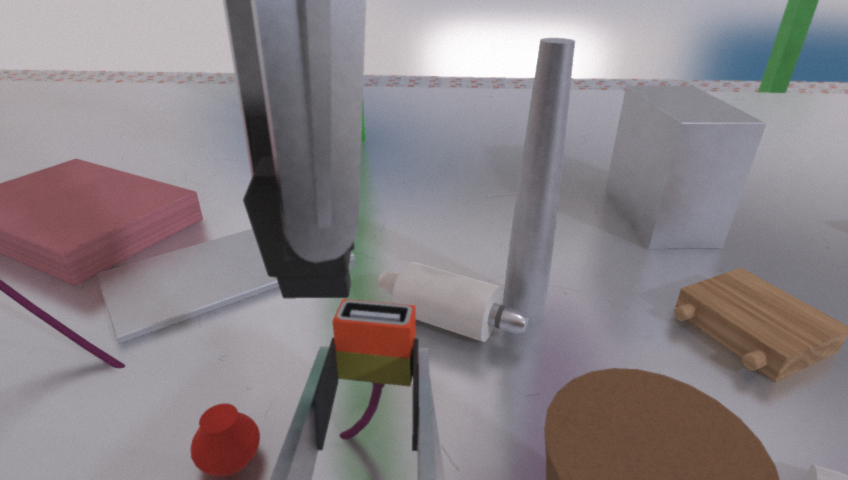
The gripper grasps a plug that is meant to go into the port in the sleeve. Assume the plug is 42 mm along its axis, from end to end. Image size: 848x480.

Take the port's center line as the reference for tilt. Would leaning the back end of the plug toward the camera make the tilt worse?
Yes
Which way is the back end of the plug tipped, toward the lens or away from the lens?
Toward the lens
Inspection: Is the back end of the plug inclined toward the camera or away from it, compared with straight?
The back end is inclined 13° toward the camera.
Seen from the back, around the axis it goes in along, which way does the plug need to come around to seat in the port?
Clockwise
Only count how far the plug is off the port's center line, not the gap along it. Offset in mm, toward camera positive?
1 mm
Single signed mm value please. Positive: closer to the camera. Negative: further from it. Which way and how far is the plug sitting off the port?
1
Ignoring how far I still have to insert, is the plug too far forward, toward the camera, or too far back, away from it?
It's too far forward.
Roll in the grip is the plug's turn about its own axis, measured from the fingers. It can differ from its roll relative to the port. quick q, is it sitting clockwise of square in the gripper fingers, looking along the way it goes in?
yes
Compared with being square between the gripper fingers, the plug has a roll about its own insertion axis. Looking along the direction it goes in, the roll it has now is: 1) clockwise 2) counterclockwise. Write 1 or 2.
1
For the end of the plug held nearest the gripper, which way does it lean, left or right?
left
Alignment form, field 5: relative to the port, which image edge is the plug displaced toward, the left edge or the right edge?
Left edge
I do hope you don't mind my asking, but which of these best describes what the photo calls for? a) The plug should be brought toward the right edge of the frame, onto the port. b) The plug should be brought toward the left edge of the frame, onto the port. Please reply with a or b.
a
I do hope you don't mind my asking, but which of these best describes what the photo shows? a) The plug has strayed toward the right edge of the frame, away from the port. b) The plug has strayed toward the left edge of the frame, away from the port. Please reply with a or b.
b
